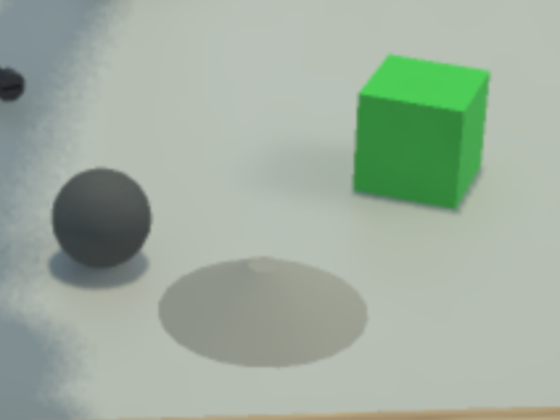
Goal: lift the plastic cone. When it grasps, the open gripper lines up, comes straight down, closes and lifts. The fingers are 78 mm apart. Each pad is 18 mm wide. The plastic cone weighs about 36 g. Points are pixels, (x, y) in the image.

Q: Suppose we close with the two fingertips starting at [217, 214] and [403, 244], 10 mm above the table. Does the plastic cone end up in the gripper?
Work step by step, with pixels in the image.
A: Way in: clear.
Between the pads: nothing. They close 18 mm to the side of it.
Answer: No.
